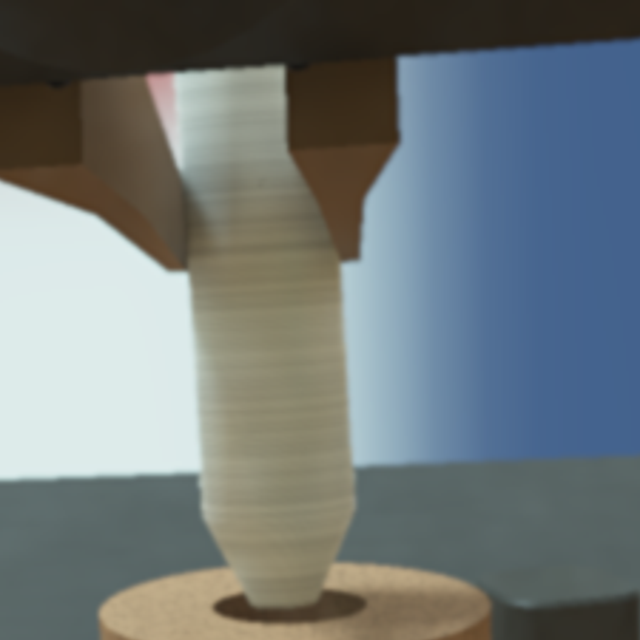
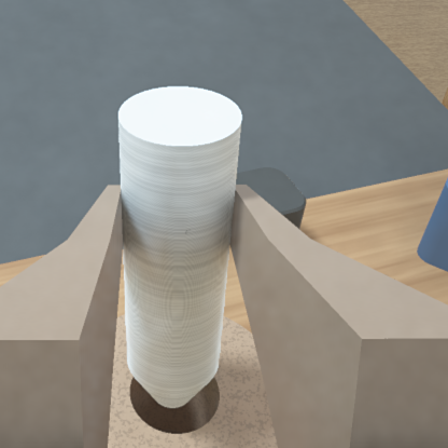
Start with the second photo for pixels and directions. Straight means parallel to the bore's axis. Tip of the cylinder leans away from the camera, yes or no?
No

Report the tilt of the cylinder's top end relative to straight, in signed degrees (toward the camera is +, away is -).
-4°

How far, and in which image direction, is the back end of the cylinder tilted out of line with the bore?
3° to the left

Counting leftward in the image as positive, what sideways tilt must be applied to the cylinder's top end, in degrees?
-3°

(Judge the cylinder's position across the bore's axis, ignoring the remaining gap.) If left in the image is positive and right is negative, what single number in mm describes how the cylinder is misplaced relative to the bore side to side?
+0.9 mm

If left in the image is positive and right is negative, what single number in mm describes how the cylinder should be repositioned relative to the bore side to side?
-0.9 mm
